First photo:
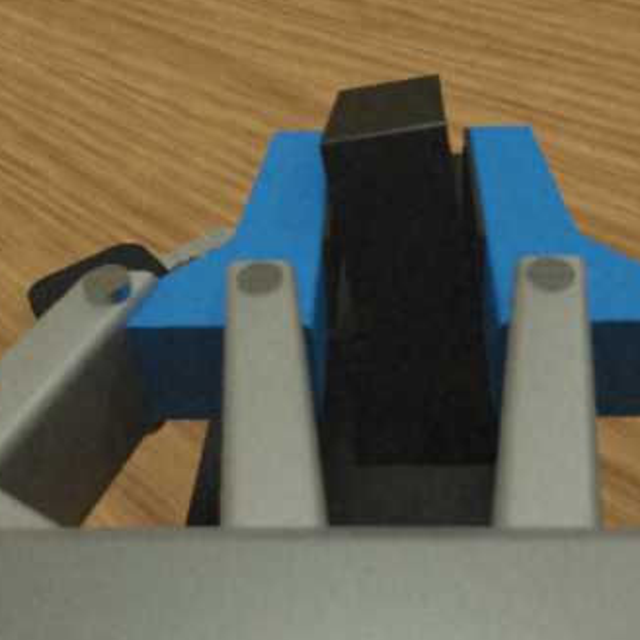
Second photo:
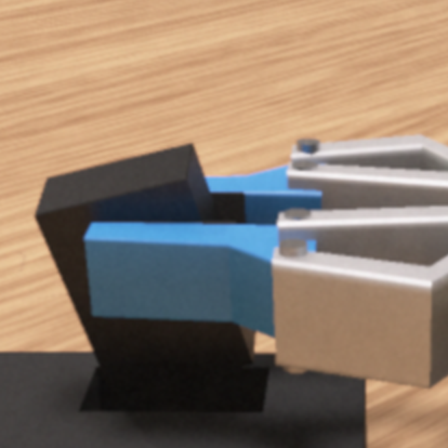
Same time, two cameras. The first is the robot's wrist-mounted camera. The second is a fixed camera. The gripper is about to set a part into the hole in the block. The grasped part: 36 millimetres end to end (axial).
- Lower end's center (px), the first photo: (429, 354)
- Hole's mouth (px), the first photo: (428, 372)
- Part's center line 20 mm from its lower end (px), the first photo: (406, 222)
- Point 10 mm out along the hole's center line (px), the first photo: (429, 321)
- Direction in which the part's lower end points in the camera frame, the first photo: [0.18, 0.93, 0.33]
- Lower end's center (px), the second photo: (186, 359)
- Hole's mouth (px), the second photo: (177, 388)
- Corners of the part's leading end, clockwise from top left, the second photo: (121, 355), (257, 323), (253, 364), (112, 396)
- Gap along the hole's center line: 5.6 mm
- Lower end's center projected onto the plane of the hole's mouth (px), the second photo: (188, 388)
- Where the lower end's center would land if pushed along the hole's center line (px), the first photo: (429, 382)
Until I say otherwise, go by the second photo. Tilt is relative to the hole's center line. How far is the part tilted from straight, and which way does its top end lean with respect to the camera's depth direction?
7 degrees, top end toward the camera
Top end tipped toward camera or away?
toward
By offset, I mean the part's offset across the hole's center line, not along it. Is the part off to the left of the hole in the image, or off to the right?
It's off to the right.
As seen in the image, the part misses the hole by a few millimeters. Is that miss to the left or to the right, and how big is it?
To the right, 1.9 mm
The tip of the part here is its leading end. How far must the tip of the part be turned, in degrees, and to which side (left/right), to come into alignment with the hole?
15 degrees, left
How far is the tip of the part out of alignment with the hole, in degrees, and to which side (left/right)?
15 degrees, right
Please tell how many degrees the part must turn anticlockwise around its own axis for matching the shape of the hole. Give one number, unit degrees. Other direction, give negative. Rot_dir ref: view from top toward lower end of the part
0
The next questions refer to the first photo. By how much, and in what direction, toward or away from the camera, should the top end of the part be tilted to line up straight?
14° toward the camera
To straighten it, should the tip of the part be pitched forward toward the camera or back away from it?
The tip should be pitched back away from the camera.
